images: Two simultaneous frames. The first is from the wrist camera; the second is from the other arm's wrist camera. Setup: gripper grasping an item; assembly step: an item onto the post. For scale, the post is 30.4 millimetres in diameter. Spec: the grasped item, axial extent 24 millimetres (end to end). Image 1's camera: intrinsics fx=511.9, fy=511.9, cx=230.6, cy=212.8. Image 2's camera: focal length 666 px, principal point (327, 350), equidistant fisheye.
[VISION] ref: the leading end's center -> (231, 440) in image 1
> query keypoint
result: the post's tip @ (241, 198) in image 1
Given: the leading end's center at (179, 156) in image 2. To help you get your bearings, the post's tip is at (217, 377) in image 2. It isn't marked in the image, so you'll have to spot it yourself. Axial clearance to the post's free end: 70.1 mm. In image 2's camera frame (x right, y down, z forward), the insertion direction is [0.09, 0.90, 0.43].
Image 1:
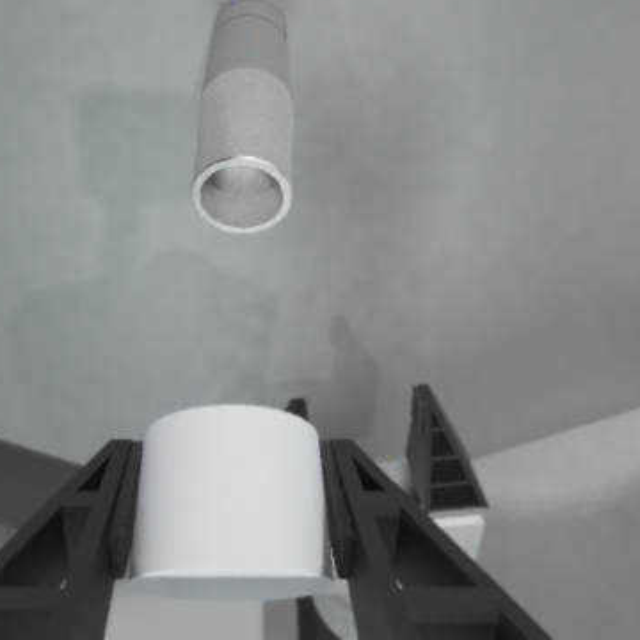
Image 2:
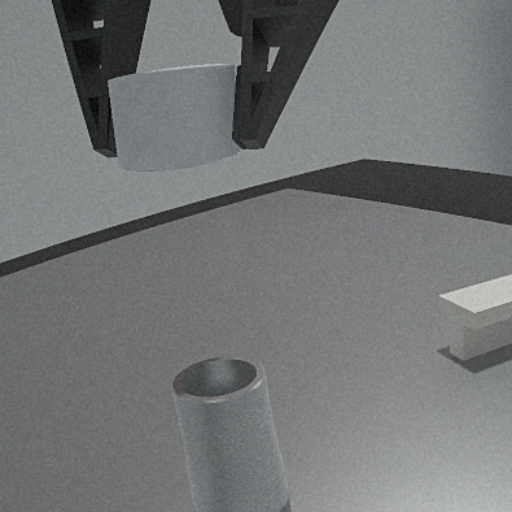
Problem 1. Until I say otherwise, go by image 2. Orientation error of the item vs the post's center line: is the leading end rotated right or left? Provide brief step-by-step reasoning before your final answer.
Leading end at (179, 156)
20 mm back along its center line: (172, 85)
If it were straight, that would be at (170, 85)
The difference has a component of 2.1 px right
At about 3.7 px/mm, that's 2.1 / 3.7 = 0.6 mm
Its back end leans asin(0.6 / 20) = 2° that way, so its leading end points left
Final answer: left
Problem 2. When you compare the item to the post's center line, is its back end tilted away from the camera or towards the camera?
towards
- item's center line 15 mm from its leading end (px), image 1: (231, 526)
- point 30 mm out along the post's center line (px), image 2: (202, 287)
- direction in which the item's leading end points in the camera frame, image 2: [0.05, 0.87, 0.48]
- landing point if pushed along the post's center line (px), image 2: (216, 380)
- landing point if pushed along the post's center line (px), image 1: (242, 203)
